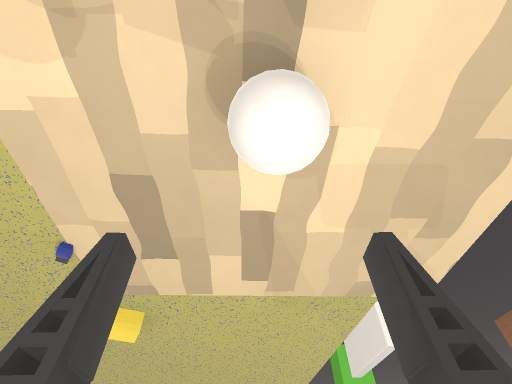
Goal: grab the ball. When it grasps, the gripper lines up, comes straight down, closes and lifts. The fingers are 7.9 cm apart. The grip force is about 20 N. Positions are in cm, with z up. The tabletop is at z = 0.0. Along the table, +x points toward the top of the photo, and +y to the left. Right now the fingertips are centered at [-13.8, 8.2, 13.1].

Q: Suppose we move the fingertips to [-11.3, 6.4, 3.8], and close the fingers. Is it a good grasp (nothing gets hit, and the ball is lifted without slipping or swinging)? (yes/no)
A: no

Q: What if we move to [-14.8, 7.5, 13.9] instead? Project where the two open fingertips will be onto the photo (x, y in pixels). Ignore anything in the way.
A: [154, 284] and [389, 283]

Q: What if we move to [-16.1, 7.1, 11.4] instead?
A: [185, 248] and [366, 247]

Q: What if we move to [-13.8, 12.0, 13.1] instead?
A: [16, 246] and [254, 246]

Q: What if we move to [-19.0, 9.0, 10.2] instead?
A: [161, 262] and [310, 261]

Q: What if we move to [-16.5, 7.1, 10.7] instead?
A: [188, 240] and [359, 240]

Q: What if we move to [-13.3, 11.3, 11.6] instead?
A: [54, 205] and [274, 206]

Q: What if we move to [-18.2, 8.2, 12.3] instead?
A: [164, 291] and [337, 291]
